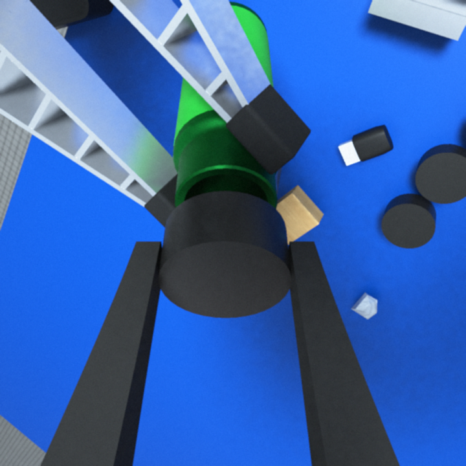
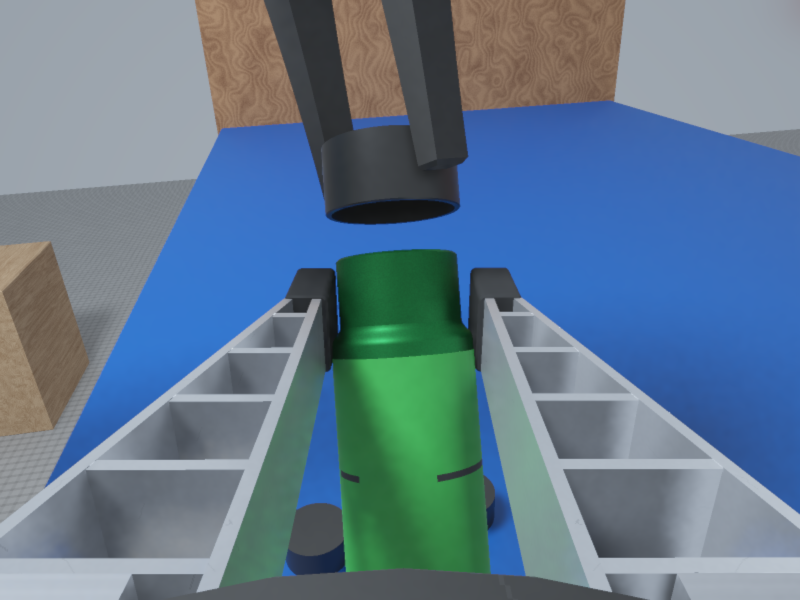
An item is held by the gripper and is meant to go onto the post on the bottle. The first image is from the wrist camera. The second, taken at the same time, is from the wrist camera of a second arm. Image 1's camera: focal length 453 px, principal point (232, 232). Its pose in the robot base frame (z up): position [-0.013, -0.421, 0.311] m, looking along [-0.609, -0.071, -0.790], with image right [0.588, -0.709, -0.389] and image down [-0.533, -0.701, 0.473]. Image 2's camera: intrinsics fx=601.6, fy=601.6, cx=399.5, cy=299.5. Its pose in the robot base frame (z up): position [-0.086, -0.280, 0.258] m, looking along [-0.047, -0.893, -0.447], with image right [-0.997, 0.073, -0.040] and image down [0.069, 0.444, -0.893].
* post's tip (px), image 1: (226, 205)
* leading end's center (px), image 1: (225, 234)
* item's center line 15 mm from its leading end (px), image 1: (225, 277)
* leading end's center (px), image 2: (393, 213)
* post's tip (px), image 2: (396, 257)
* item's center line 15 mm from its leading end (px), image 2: (389, 155)
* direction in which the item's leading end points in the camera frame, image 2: [0.07, 1.00, -0.04]
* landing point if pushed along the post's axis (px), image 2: (396, 257)
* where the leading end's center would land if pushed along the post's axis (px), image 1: (226, 205)
